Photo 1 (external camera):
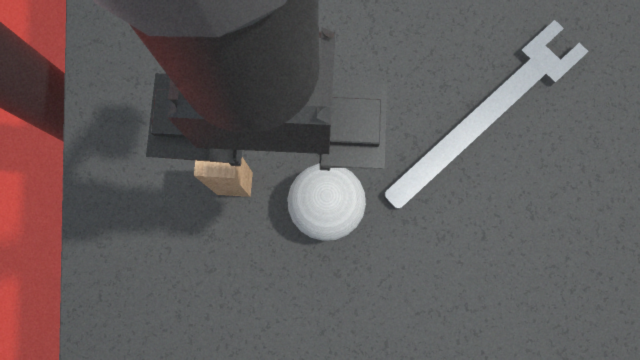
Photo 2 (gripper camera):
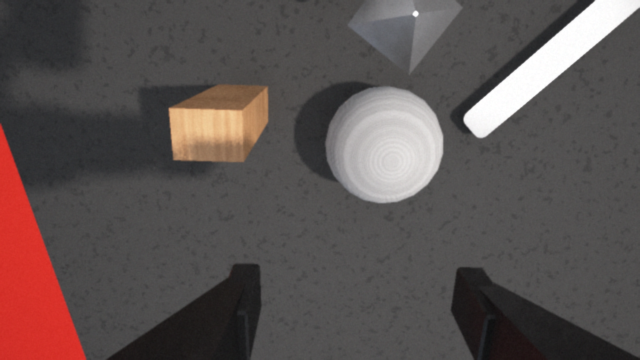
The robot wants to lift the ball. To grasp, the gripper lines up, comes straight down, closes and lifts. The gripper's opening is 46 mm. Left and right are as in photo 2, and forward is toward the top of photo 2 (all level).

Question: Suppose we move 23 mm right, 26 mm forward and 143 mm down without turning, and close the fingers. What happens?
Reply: A finger hits the ball on the way in.

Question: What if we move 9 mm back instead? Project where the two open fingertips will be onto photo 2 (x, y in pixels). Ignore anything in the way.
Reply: (262, 317) and (449, 320)
